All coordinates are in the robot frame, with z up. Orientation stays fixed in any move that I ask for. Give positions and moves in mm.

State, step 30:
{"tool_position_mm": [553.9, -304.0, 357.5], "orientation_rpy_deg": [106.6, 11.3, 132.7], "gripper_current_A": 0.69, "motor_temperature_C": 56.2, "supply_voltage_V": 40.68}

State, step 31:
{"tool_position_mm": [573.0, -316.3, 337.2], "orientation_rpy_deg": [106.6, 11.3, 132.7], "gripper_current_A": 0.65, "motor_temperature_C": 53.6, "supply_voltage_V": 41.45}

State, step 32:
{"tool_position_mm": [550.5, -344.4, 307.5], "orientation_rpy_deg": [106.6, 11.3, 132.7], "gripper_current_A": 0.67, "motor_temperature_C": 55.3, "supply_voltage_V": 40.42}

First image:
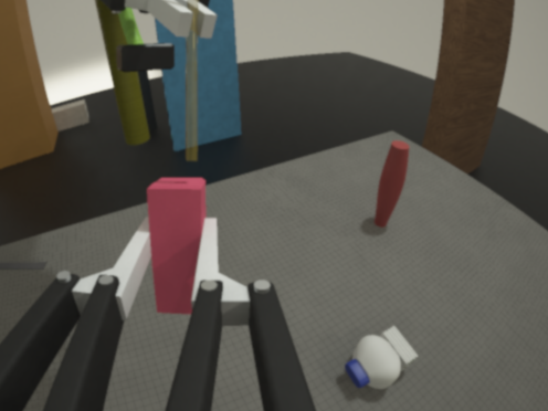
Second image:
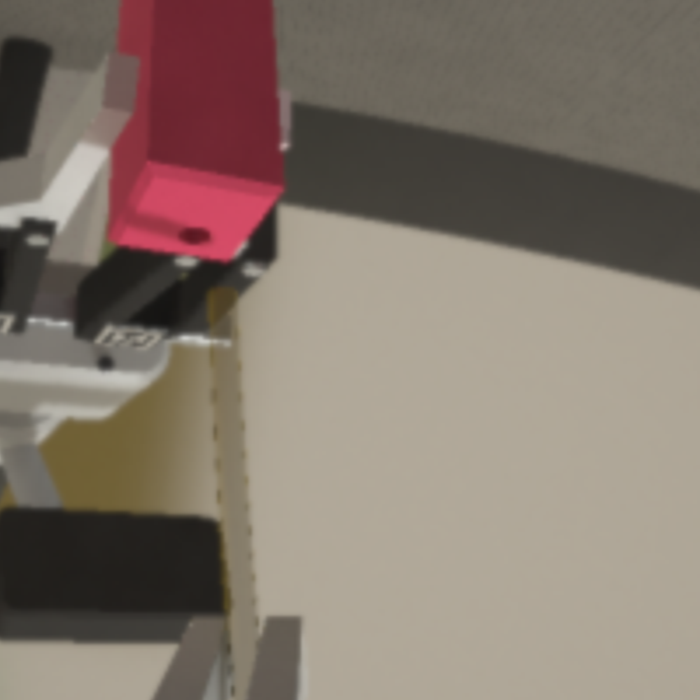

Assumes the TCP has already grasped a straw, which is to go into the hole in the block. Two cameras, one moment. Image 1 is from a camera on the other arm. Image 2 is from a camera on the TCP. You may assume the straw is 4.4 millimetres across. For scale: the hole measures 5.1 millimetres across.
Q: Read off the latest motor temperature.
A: 55.3 C

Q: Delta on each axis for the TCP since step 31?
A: [-22.5, -28.1, -29.7]
